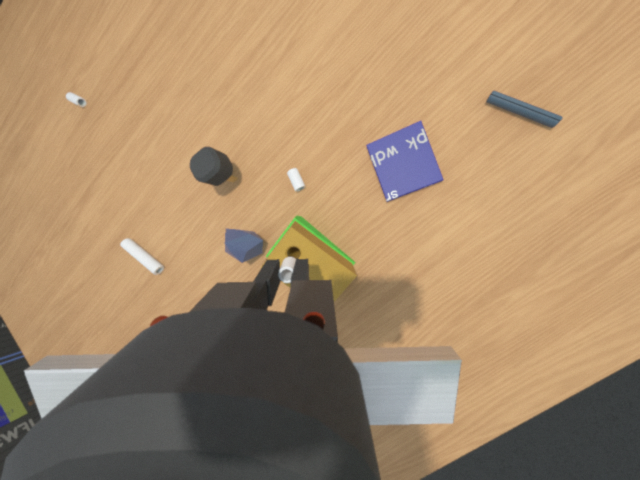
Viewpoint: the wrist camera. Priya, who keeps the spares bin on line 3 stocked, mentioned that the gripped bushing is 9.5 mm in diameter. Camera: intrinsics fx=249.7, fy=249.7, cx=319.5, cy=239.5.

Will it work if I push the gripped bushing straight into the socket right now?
Yes. It's lined up and straight, so slide it straight in.
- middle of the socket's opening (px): (293, 253)
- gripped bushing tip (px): (290, 264)
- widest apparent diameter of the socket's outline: 14 px
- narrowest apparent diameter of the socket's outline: 13 px
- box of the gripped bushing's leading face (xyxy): [282, 257, 297, 271]
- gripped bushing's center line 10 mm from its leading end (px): (288, 270)
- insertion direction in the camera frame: [0.00, -0.25, 0.97]
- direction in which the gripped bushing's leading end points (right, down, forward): [0.00, -0.25, 0.97]
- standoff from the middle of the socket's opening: 21 mm
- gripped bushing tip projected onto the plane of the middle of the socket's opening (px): (293, 253)
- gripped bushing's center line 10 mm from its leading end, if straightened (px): (288, 270)
